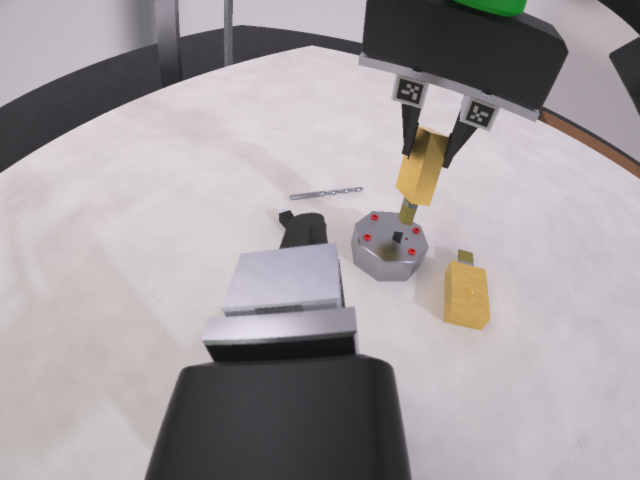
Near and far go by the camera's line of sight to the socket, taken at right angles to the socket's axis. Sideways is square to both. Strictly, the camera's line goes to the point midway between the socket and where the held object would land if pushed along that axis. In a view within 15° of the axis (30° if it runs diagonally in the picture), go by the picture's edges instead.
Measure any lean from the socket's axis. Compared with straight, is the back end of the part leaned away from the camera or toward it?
Away from the camera
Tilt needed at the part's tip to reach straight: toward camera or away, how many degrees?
Away, 16°
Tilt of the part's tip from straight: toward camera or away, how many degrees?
Toward, 16°
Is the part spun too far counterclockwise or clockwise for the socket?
Counterclockwise
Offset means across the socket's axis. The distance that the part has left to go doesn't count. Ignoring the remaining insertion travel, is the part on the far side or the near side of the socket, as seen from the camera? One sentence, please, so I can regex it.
It is on the far side.
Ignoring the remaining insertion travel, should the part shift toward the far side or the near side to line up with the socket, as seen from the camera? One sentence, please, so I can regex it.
It should shift toward the near side.
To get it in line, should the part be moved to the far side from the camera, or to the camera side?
To the camera side, 2 mm.
